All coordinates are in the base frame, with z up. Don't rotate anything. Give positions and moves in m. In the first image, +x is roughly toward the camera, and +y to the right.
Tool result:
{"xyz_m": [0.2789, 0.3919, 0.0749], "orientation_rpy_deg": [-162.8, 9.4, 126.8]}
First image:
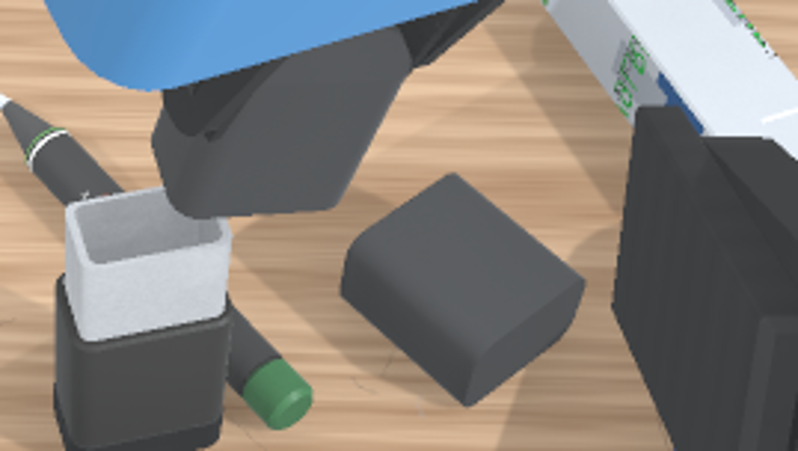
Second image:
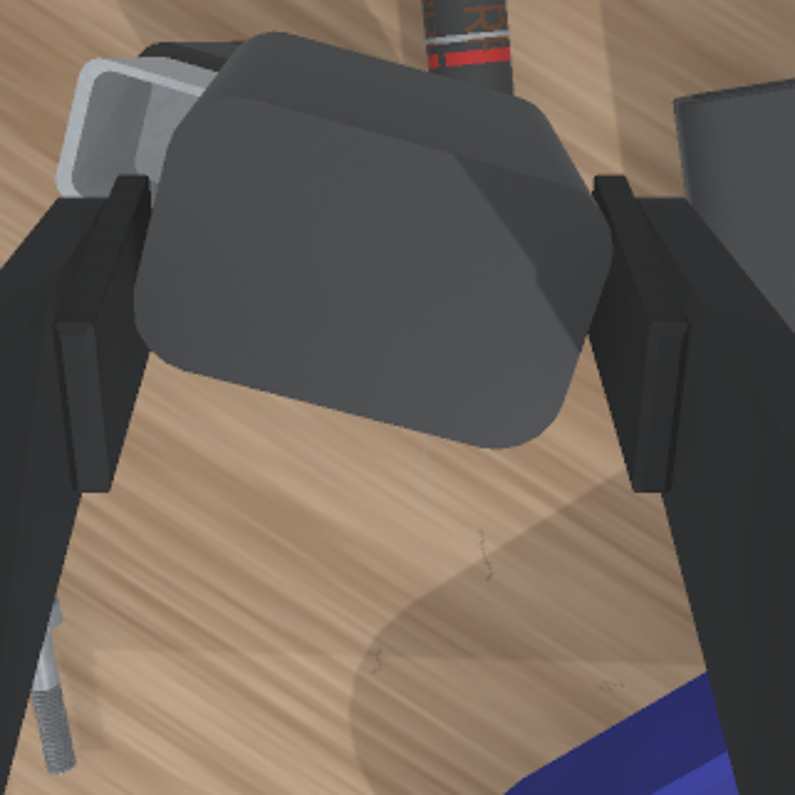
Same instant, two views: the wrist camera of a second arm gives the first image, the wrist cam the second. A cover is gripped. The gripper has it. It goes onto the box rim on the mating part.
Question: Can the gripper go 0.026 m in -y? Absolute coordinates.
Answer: [0.2789, 0.3659, 0.0749]
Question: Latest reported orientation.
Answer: [-162.8, 9.4, 126.8]
